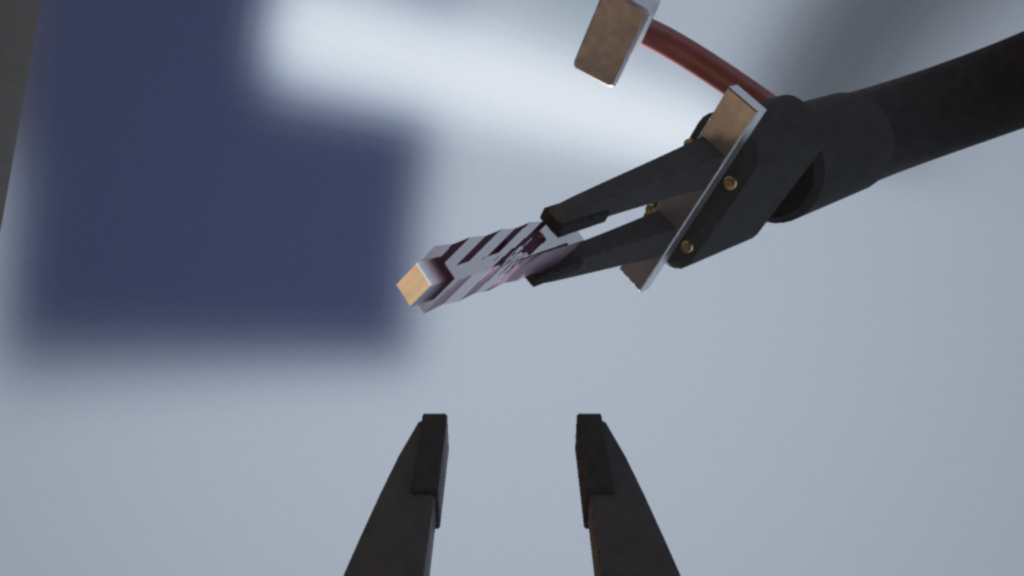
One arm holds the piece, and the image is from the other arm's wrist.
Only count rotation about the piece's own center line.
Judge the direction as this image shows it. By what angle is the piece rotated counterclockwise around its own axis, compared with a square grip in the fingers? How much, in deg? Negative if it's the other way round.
-14
